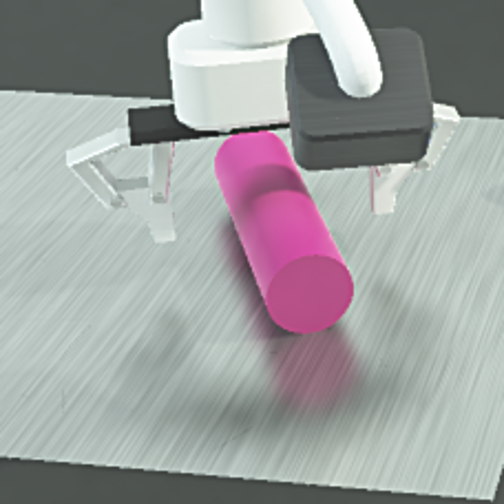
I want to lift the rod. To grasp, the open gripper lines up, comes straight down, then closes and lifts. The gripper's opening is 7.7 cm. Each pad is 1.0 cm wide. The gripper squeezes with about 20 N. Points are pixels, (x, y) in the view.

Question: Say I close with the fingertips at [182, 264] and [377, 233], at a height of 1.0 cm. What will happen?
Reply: It's held firmly, and lifts cleanly.
